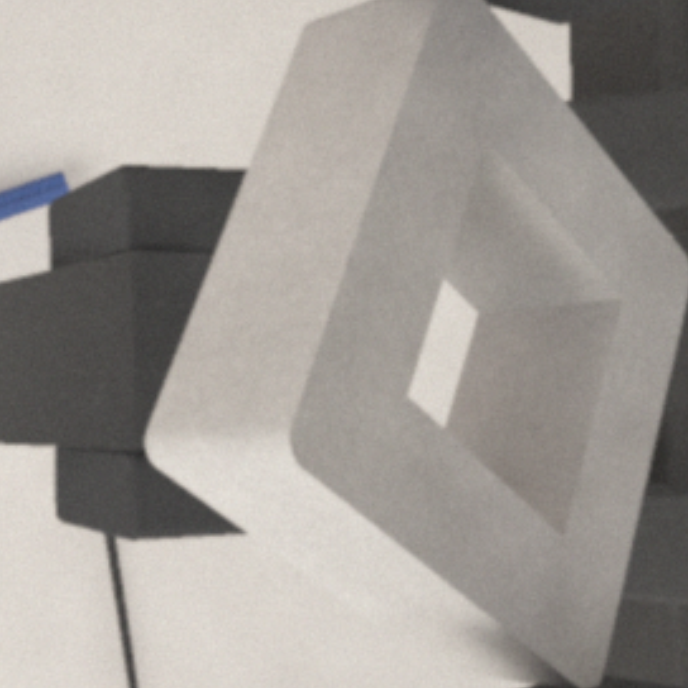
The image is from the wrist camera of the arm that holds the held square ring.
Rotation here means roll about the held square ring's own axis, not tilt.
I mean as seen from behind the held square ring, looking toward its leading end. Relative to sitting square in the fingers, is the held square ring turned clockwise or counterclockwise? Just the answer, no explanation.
clockwise
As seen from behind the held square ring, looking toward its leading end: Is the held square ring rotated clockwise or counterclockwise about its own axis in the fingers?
clockwise
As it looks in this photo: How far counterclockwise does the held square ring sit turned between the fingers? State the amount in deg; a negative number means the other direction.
-31
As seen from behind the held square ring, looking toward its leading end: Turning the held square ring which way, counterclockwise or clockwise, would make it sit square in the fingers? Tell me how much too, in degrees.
31 degrees counterclockwise
